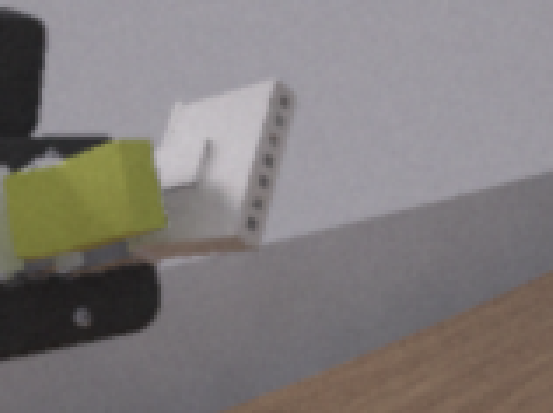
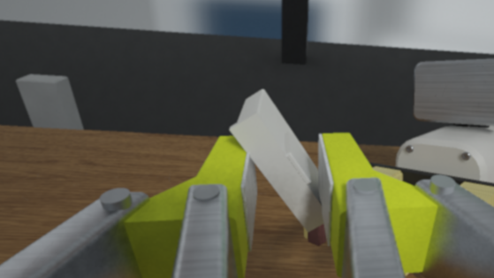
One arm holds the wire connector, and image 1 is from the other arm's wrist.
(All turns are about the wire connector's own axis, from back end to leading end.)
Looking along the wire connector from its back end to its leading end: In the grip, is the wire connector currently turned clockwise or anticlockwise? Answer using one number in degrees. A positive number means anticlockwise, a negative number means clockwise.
31
